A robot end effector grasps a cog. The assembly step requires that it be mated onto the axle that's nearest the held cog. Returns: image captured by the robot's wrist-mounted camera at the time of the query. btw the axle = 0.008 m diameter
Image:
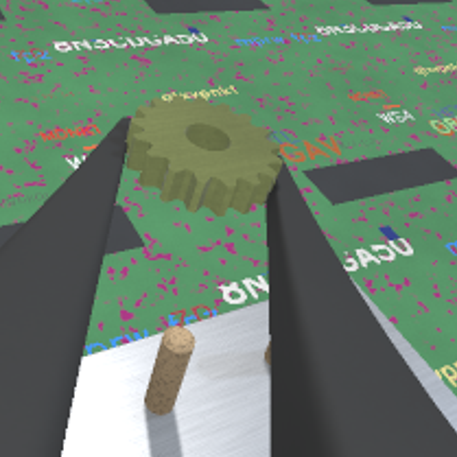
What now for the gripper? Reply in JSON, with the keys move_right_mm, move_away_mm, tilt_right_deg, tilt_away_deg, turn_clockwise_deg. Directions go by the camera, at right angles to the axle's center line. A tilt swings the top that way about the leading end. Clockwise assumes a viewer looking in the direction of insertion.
{"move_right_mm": 6.6, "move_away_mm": -2.7, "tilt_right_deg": -2, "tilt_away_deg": -2, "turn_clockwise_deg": 0}
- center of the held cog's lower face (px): [198, 165]
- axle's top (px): [180, 336]
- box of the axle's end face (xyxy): [168, 327, 191, 345]
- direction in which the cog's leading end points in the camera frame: [-0.25, 0.80, 0.55]
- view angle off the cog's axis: 56.4°
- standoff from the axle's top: 47.3 mm
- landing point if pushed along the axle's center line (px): [155, 319]
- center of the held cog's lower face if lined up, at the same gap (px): [228, 183]
